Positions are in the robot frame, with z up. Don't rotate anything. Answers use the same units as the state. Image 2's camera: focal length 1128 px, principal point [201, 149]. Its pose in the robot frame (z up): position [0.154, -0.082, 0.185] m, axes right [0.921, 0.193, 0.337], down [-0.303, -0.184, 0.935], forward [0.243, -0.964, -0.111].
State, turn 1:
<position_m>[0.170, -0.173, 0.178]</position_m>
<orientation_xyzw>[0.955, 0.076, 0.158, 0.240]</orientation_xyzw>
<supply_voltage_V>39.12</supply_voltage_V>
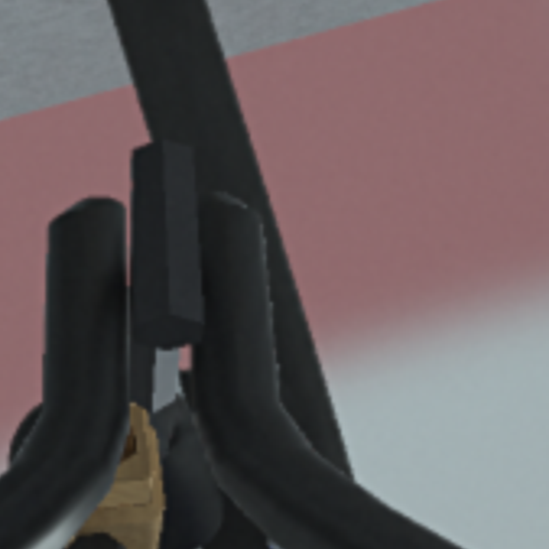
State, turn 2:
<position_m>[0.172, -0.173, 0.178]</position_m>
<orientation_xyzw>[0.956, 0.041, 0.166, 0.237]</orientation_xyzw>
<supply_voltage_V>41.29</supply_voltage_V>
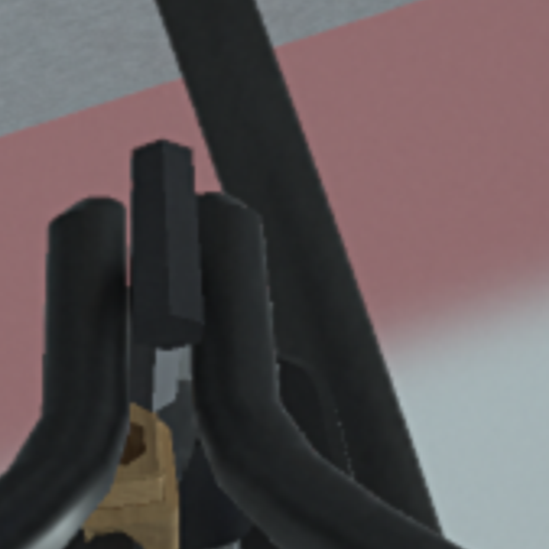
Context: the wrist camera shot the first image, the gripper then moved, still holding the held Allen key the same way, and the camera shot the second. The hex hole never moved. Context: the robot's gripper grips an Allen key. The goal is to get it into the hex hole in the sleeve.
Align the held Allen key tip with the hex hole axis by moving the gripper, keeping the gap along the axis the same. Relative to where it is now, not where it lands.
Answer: [-0.003, -0.001, -0.002]
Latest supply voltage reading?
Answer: 41.29 V
